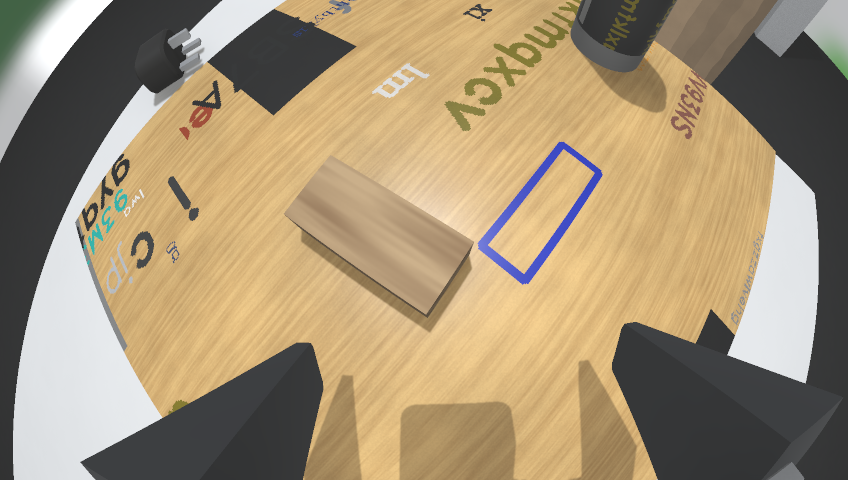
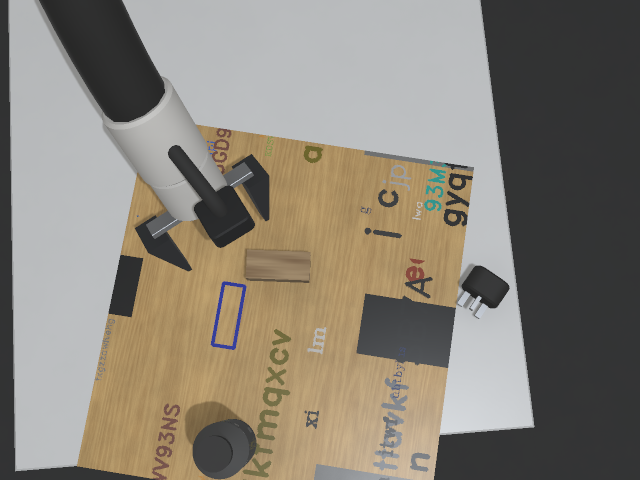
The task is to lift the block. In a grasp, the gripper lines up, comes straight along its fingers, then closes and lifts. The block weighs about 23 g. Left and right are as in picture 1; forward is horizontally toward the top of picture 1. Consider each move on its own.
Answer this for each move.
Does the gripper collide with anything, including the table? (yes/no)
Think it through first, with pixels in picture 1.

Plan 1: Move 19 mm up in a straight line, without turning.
Path of the gripper's tip: [474, 363] to [483, 369]
Height above the table: 37 mm to 56 mm
Nothing is in the way.
Answer: no

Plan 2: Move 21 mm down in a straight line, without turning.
Path of the gripper's tip: [474, 363] to [467, 358]
Height above the table: 37 mm to 16 mm
Nothing is in the way.
Answer: no

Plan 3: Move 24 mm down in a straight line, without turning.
Path of the gripper's tip: [474, 363] to [466, 358]
Height above the table: 37 mm to 13 mm
Nothing is in the way.
Answer: no
